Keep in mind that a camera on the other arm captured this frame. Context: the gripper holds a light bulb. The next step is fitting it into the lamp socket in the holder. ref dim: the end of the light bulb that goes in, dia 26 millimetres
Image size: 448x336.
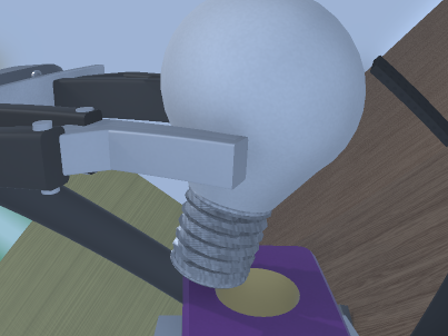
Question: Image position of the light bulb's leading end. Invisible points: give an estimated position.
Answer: (208, 266)
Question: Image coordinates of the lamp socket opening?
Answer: (257, 290)
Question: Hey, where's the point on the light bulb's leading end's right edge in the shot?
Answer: (244, 276)
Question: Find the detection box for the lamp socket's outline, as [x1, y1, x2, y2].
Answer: [215, 268, 299, 316]
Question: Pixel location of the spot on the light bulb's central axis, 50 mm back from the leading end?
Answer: (255, 112)
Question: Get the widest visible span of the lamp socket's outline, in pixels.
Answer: 85 px
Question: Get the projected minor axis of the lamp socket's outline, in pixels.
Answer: 48 px
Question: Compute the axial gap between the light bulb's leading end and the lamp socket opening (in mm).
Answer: 4.1 mm
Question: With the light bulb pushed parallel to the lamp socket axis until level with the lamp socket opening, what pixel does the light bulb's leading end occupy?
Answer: (208, 277)
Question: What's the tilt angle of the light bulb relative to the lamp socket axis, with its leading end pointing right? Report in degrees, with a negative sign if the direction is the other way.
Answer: -13
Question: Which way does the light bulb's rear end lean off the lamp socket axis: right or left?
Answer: Right
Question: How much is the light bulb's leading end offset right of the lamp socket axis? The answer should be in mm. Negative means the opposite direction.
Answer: -15.8
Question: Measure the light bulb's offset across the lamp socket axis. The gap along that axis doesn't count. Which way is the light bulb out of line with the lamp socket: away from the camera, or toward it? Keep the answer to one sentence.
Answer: It is out of line away from the camera.
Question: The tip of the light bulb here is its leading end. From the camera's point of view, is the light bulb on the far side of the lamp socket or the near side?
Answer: The far side
